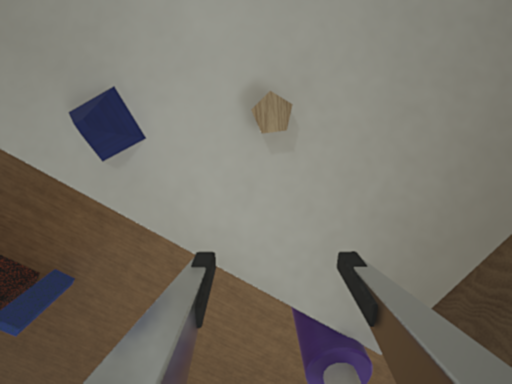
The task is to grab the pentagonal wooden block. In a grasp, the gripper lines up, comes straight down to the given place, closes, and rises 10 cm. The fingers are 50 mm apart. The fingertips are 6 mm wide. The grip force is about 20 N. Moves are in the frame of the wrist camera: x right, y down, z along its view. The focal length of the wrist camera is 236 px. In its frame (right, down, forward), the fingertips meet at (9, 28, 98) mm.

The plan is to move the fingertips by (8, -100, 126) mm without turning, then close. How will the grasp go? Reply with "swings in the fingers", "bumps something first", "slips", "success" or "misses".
success

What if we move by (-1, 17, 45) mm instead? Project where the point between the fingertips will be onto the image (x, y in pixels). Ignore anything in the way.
(269, 267)

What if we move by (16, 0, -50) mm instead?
(379, 333)

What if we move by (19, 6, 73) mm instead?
(294, 238)
